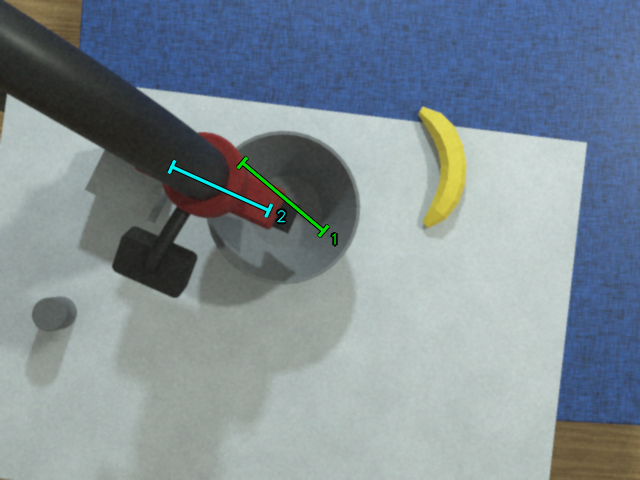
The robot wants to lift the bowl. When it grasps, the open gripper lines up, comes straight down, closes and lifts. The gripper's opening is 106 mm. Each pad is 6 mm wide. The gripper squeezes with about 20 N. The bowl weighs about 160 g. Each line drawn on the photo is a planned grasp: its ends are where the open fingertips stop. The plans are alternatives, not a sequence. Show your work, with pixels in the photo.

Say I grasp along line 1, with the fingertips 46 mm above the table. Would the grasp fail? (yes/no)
Open fingertips: (242, 162) and (323, 230)
Way in: a finger hits the bowl at (237, 150).
Answer: yes

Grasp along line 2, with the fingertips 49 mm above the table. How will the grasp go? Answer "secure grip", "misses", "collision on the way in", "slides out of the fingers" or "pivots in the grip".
Open fingertips: (171, 166) and (268, 210)
Way in: clear.
The fingers overlap it by 14 mm from their tips.
Width at the pads: 11 mm
Once gripped, the pads press on it about 15° from head-on.
Weight: about 160 g
Center of mass: (284, 210), 71 mm horizontally from the middle of where it's gripped
That's more twist than the pads can resist.
Answer: pivots in the grip
